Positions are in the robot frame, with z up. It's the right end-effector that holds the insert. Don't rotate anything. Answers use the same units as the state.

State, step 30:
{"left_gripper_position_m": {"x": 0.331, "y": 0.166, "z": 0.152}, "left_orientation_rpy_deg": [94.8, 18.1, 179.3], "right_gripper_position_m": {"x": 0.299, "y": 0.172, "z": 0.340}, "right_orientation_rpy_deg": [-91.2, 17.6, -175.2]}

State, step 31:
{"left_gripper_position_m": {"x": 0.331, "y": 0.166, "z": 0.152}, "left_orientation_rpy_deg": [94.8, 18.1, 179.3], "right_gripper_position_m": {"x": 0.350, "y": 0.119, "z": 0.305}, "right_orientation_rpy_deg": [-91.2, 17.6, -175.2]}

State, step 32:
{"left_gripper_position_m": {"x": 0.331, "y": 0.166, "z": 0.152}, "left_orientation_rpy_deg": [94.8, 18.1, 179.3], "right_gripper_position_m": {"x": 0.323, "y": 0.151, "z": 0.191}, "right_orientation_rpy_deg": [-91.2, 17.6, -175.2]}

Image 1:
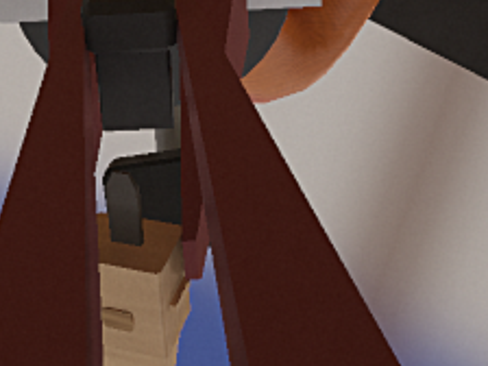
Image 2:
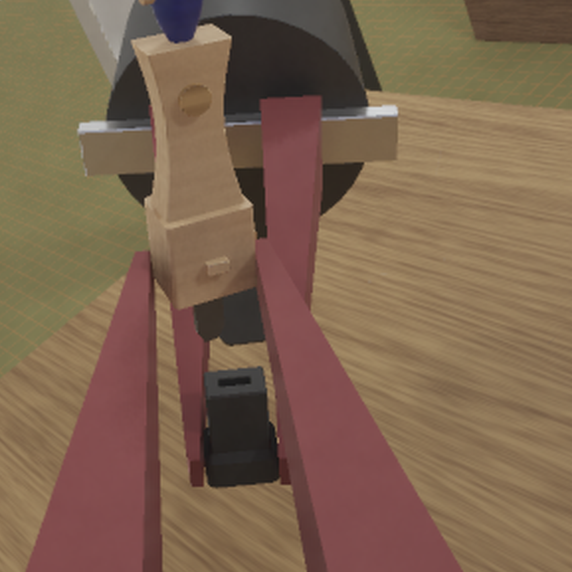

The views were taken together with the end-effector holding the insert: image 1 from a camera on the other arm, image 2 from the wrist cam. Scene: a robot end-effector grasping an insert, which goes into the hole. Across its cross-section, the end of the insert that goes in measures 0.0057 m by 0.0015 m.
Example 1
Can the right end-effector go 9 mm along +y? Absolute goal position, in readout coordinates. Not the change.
{"x": 0.323, "y": 0.160, "z": 0.191}
